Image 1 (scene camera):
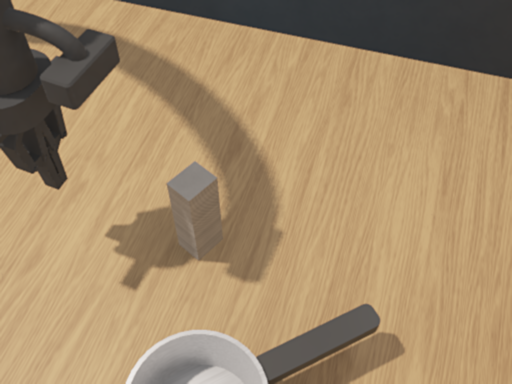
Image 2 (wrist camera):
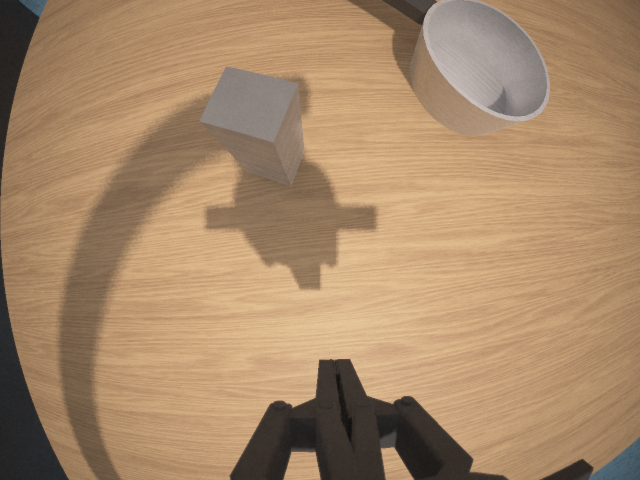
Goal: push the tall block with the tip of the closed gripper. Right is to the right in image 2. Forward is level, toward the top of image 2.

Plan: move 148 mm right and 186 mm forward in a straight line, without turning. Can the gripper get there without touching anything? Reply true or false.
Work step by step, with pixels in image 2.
Path of the gripper's tip: (334, 373) to (548, 60)
Height above the table: 83 mm to 83 mm
Nothing is in the way.
Answer: true
